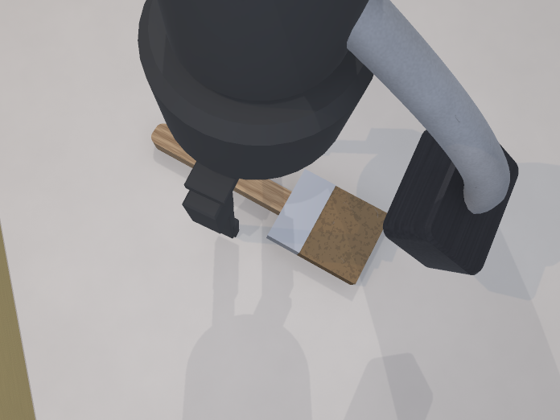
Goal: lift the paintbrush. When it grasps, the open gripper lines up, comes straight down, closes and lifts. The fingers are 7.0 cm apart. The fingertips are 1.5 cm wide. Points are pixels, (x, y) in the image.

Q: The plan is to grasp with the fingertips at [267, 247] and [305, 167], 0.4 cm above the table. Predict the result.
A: It's held firmly, and lifts cleanly.
